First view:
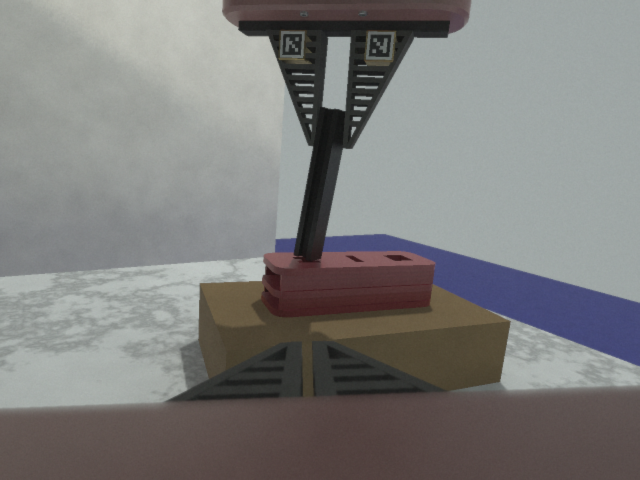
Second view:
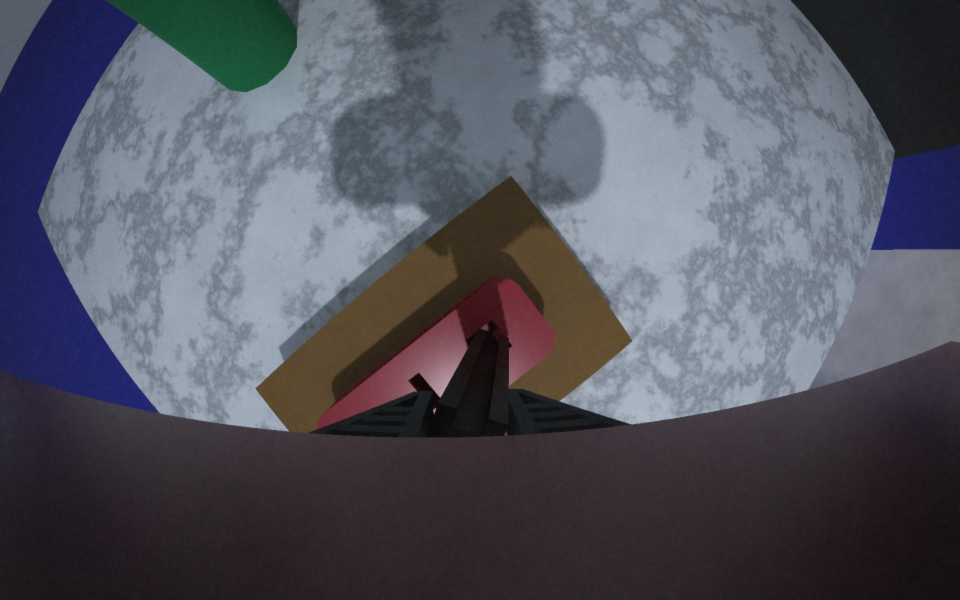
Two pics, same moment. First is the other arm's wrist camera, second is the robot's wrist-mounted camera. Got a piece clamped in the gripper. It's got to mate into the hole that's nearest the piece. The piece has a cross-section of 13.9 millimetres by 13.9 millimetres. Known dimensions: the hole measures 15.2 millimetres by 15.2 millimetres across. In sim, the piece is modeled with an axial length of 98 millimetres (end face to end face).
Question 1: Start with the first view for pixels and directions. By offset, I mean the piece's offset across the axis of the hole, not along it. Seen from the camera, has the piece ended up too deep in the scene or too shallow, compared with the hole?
Too deep
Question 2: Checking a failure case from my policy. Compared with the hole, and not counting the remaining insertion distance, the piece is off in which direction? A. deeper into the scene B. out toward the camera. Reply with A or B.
A
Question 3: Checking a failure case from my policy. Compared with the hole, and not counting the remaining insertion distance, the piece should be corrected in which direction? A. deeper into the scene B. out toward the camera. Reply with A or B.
B
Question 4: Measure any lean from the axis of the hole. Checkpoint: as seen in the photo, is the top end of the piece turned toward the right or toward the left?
right
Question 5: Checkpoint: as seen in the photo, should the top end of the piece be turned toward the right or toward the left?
left
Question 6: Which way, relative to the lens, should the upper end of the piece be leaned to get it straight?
Away from the lens
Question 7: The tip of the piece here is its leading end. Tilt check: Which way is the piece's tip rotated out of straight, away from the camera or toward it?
The tip is rotated 2° away from the camera.
